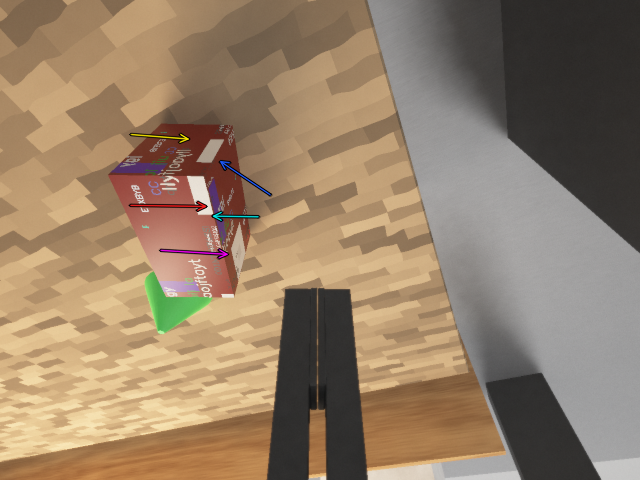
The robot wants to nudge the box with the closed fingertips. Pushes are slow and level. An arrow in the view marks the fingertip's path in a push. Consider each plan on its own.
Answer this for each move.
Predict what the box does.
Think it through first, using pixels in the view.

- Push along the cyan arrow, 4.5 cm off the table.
Center of mass: [198, 212]
Path: [258, 216] to [213, 216]
The line of the push goes through the center of mass.
That leaves almost no lever to turn it.
Answer: It slides along with almost no turn.

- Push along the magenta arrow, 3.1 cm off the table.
Center of mass: [198, 212]
Path: [160, 250] to [226, 254]
Looking along the push, its line passes 5.4 cm right of the center of mass.
Pushing on the right turns it counterclockwise.
Answer: It slides, and turns counterclockwise by about 35° (seen from above).
